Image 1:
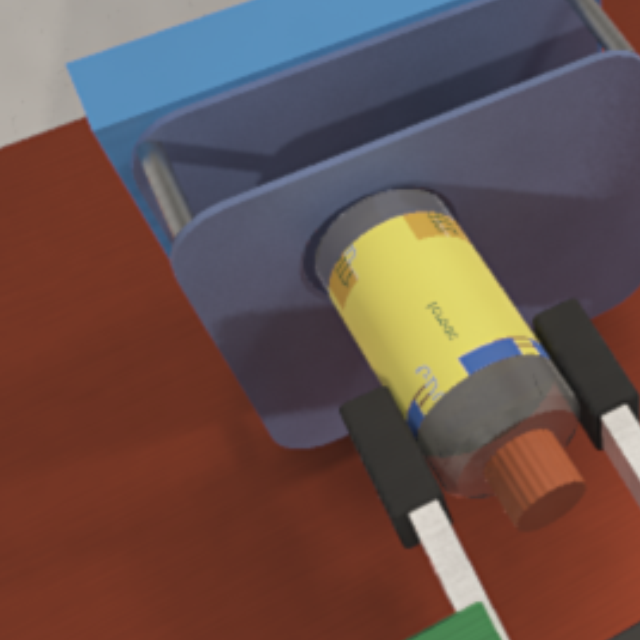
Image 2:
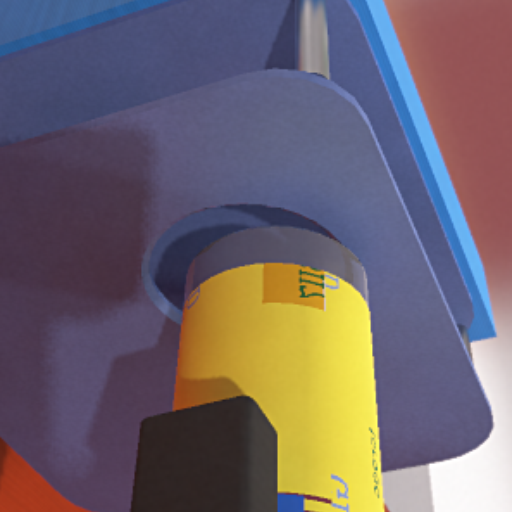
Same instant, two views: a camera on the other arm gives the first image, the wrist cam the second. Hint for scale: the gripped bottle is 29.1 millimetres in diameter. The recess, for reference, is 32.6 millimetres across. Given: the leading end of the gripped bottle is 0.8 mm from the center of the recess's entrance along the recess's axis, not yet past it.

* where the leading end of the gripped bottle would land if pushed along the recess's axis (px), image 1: [377, 232]
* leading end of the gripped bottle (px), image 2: [276, 275]
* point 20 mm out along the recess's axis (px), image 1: [419, 317]

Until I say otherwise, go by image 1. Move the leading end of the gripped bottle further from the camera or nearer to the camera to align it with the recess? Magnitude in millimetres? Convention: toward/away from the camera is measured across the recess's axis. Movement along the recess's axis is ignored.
further, 5.2 mm

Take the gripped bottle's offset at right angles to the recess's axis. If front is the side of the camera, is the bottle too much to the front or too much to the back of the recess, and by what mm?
Too much to the front, 5.2 mm.
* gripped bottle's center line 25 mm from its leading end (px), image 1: [434, 322]
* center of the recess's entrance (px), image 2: [247, 278]
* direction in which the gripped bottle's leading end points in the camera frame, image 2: [0.02, -0.68, 0.73]
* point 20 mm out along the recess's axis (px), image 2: [241, 383]

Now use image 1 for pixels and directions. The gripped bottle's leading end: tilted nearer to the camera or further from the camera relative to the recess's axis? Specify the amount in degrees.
nearer, 1 deg

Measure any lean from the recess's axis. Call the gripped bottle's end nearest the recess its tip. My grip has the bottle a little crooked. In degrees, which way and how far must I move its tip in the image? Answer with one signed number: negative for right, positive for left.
-3°
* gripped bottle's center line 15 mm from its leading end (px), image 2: [275, 356]
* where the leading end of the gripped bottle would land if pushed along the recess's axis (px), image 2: [276, 271]
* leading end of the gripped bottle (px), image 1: [378, 235]
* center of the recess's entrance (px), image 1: [381, 247]
